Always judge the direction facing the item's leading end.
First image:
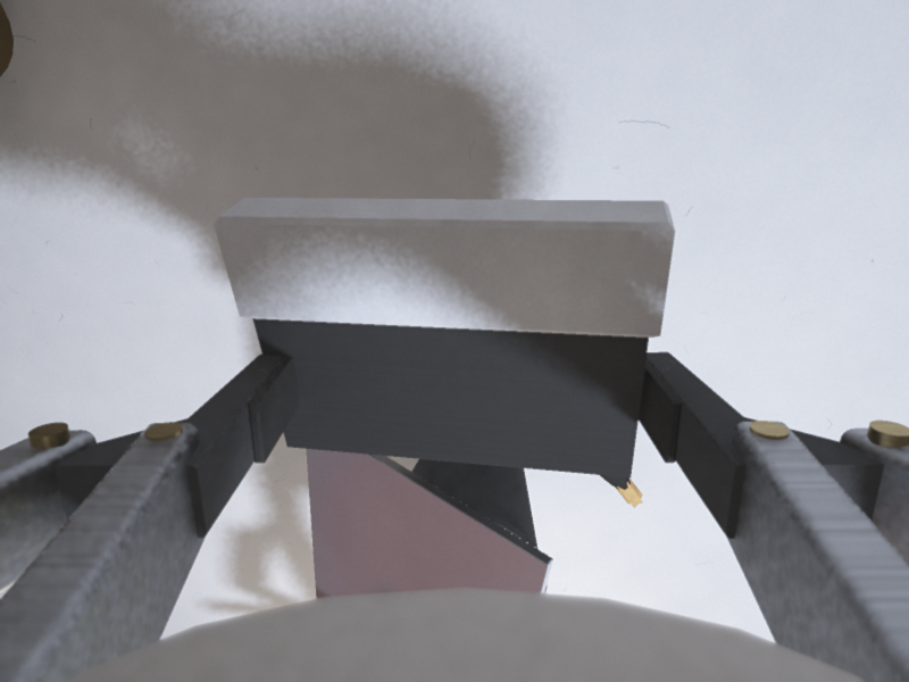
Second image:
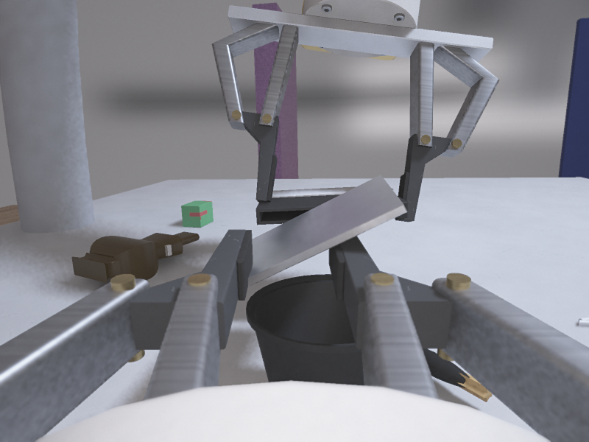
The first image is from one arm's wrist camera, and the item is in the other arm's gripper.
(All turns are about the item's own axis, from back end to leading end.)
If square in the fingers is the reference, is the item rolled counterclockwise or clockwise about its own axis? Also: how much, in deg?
28 degrees clockwise
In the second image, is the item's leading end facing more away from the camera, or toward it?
Away
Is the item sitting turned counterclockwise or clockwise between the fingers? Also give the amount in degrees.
28 degrees clockwise
